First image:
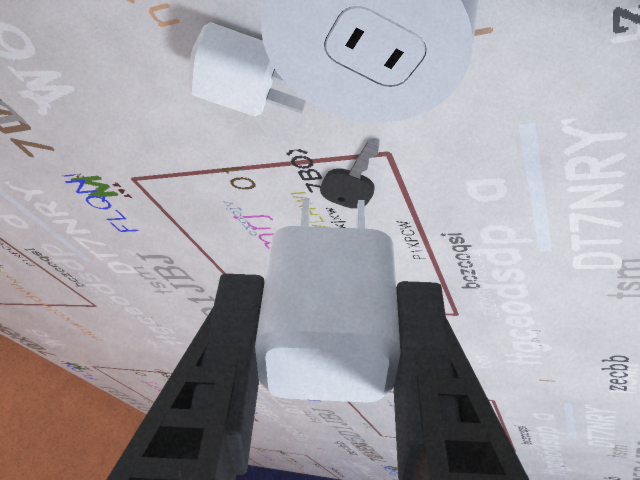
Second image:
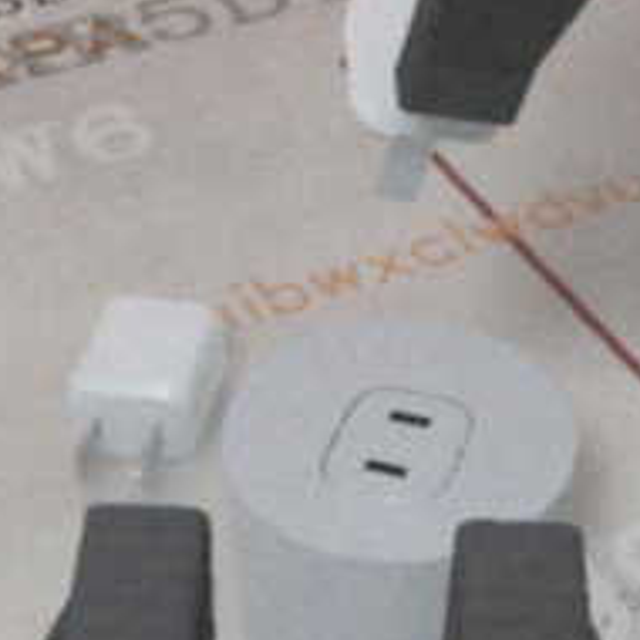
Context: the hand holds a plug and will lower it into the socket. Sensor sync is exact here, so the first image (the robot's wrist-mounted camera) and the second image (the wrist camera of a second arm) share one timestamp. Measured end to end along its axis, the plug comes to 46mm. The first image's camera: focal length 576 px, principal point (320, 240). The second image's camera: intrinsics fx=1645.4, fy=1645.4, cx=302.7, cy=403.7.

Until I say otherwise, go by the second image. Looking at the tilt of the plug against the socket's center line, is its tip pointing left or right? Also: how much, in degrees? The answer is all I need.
15° left
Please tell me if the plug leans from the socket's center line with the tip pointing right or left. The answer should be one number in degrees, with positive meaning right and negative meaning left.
-15
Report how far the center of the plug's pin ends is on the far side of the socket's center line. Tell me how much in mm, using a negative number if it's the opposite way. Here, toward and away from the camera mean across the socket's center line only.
+0.3
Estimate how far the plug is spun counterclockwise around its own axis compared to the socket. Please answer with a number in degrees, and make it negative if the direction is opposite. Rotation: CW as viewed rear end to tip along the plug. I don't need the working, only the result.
+24
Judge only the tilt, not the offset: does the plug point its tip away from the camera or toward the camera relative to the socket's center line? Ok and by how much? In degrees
9° away
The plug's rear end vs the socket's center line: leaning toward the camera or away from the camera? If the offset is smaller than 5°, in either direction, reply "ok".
toward
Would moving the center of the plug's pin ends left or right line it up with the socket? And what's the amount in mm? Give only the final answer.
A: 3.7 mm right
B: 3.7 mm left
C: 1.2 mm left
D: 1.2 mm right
D
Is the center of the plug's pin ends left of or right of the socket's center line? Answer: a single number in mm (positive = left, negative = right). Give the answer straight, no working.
+1.2
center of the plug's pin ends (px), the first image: (333, 208)
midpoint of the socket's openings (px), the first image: (374, 48)
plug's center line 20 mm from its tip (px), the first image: (330, 270)
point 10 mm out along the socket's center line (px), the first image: (368, 73)
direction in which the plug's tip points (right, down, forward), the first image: [0.04, -0.70, 0.71]
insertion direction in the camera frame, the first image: [0.21, -0.83, 0.51]
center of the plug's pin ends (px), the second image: (389, 167)
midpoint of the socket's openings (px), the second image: (398, 443)
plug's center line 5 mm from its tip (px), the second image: (397, 142)
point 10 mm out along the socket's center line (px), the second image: (397, 399)
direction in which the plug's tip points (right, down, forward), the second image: [-0.21, 0.61, 0.76]
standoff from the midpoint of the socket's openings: 55.5 mm
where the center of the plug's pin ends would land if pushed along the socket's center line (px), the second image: (390, 442)
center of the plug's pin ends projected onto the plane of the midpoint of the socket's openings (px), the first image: (372, 52)
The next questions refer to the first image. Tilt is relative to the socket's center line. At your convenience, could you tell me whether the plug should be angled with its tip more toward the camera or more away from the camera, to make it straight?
Toward
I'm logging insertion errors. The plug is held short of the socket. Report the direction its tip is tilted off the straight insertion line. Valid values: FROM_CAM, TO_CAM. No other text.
FROM_CAM
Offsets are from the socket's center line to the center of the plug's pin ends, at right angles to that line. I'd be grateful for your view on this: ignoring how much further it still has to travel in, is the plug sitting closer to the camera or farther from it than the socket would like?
farther
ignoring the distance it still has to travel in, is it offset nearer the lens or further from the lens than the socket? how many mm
further from the lens, 1.2 mm
